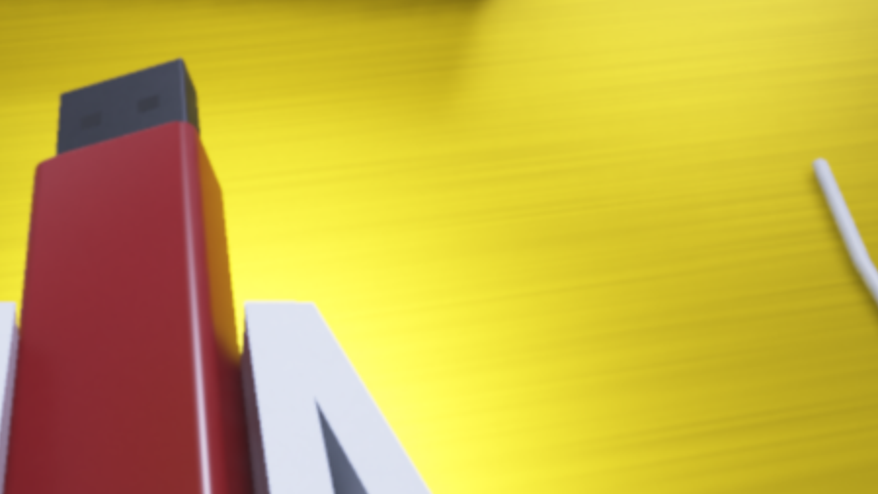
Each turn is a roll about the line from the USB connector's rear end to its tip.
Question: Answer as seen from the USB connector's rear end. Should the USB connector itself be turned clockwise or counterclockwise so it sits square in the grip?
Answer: Clockwise
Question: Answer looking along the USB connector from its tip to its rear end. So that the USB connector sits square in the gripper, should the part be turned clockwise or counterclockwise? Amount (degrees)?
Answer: Counterclockwise, 20°
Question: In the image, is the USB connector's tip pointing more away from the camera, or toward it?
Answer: Away
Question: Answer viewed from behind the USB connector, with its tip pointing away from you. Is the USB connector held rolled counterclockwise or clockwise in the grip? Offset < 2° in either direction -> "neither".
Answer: Counterclockwise
